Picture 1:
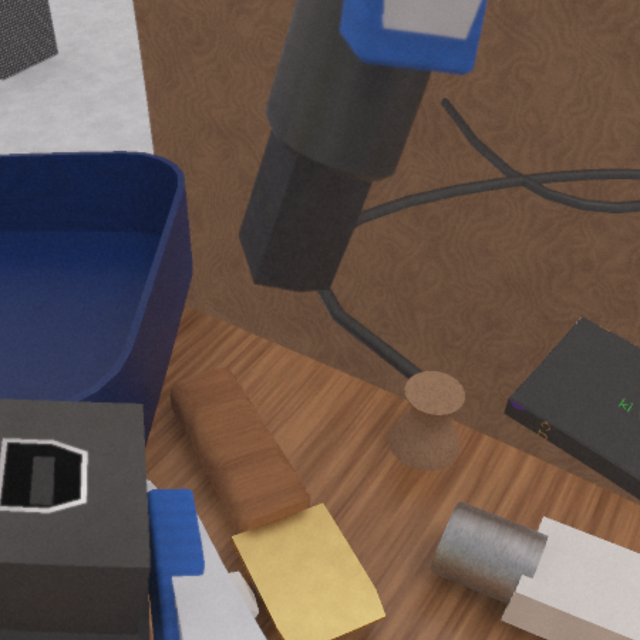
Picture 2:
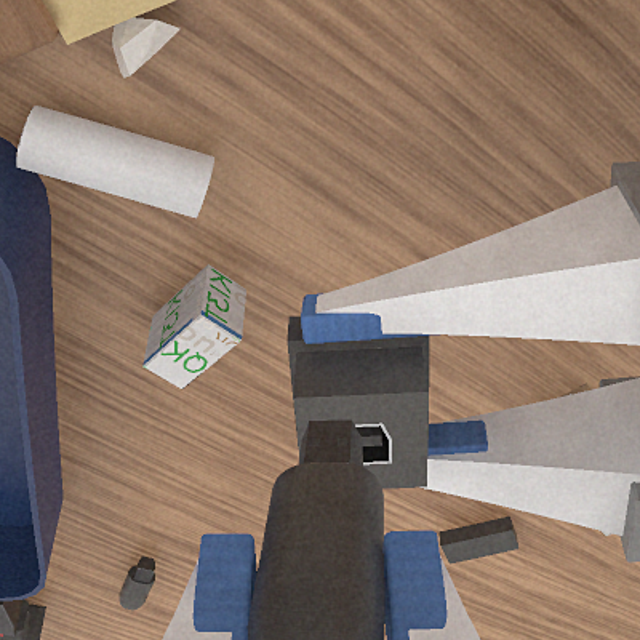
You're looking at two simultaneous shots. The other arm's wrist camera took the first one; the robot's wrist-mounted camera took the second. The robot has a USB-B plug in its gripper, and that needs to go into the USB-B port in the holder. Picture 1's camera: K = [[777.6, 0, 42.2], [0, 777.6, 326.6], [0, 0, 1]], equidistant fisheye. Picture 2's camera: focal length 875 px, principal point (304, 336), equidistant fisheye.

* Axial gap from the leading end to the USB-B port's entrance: 0.0236 m
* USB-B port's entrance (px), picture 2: (363, 444)
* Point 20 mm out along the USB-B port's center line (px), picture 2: (366, 530)
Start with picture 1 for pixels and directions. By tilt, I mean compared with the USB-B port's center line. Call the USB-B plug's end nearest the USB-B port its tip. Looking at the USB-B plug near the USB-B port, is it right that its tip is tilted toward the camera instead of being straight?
Yes
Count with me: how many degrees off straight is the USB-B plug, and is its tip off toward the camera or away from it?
3.2 degrees, toward the camera.
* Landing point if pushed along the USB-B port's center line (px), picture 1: (240, 450)
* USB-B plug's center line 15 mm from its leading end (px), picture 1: (338, 110)
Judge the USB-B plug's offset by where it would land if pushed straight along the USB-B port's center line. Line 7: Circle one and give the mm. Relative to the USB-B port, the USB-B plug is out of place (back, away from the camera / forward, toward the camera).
Back, away from the camera, 6.9 mm
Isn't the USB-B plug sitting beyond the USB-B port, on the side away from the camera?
Yes
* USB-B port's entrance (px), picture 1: (42, 475)
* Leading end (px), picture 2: (332, 442)
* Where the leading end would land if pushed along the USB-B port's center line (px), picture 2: (332, 343)
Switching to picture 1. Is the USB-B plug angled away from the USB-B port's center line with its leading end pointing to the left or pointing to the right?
Left
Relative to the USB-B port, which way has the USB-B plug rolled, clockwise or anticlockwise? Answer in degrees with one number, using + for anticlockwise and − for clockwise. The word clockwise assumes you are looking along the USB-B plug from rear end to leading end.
0.3
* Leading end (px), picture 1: (283, 267)
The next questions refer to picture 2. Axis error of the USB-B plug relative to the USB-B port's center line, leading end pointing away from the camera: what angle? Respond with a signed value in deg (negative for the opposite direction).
8.8
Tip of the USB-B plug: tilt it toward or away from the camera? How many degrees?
Toward, 8.8°
